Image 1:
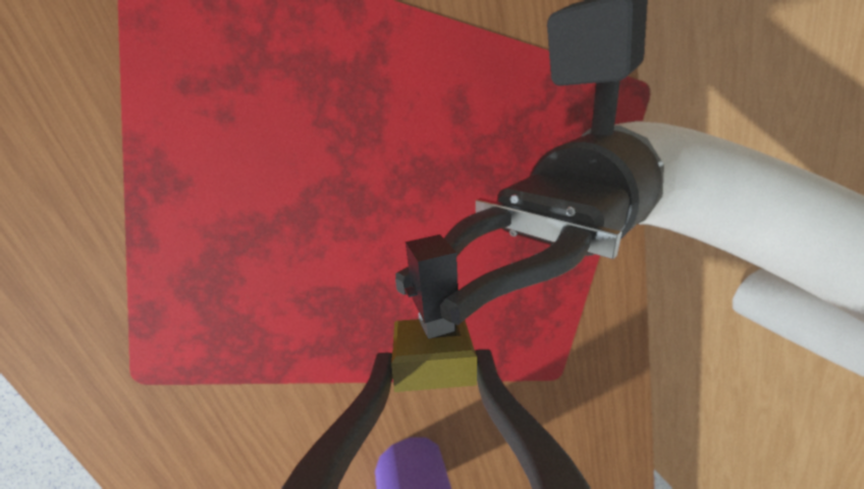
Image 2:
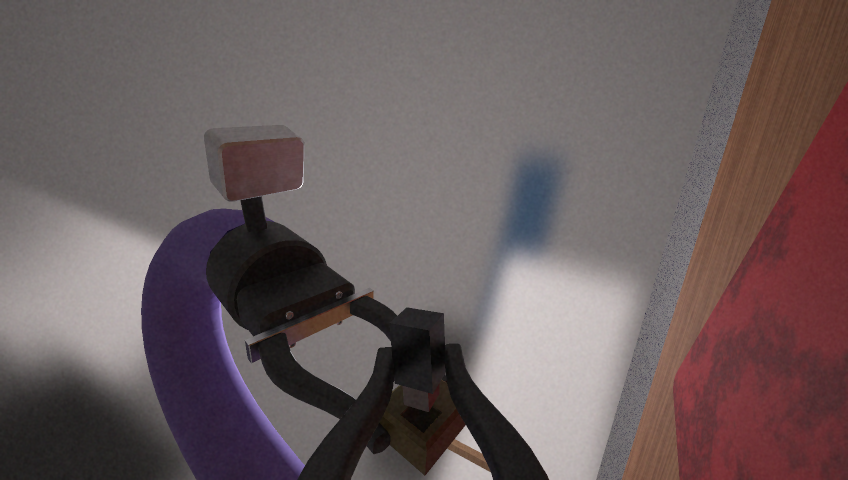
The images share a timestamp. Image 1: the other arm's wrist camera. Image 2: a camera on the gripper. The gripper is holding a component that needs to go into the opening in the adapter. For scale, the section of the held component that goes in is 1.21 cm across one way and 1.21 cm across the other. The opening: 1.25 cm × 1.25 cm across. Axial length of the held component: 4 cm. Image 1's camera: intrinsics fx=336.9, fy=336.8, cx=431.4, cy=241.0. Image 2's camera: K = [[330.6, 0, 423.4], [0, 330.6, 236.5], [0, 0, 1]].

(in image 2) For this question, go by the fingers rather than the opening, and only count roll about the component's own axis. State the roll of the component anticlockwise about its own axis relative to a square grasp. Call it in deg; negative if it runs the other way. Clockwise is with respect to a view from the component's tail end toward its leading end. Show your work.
Across its leading end, its midline runs from (410, 396) to (433, 403)
Square in the fingers, that would run from (409, 400) to (435, 399)
So it's rolled about 26° clockwise
Answer: -26
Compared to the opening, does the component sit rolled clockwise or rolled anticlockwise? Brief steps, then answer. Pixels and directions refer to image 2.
Across its leading end, its midline runs from (410, 396) to (433, 403)
Matched to the opening, that would run from (412, 394) to (432, 405)
So it's rolled about 15° anticlockwise
Answer: anticlockwise
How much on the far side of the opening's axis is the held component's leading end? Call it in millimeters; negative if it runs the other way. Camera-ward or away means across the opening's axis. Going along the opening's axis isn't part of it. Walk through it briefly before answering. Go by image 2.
Image 2: leading end at (422, 399), opening at (421, 413)
Image 1: leading end at (436, 326), opening at (444, 328)
Let g be the gap along the axis, d the offset away from image 2's camera, and s the offset to the right in image 2
s ≈ 0.1 mm
In image 2 it looks 5.5 mm out along the axis: 0.65 g + 0.76 d = 5.5
In image 1 it looks 1.0 mm out along the axis: 0.85 g - 0.36 d + 0.4 s = 1.0
Solving: g = 3.1 mm, d = 4.6 mm
Answer: 4.6
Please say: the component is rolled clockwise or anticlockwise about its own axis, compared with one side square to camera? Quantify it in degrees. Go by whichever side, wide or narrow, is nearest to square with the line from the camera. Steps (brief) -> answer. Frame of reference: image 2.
Across its leading end, its midline runs from (410, 396) to (433, 403)
Square to the camera, that would run from (409, 400) to (434, 398)
So it's rolled about 28° clockwise
Answer: 28 degrees clockwise
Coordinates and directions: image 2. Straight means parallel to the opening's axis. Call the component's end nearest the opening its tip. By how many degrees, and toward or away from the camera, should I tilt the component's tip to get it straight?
8 degrees, away from the camera.
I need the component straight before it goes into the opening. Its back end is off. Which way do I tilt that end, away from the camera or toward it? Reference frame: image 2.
Toward the camera.
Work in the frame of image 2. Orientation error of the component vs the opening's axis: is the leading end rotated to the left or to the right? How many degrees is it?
6 degrees right
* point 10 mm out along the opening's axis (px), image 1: (443, 309)
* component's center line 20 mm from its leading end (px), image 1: (433, 289)
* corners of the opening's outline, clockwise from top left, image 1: (430, 322), (456, 320), (460, 335), (431, 337)
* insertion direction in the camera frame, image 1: [0.04, 0.95, 0.30]
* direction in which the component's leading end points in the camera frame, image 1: [0.07, 0.89, 0.45]
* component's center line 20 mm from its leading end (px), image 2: (419, 360)
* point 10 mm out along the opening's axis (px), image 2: (422, 396)
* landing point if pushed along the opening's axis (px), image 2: (421, 404)
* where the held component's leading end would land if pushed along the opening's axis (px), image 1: (437, 332)
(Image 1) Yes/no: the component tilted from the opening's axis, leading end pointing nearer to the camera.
no
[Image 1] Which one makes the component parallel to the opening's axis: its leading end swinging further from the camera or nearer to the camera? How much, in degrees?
9 degrees nearer
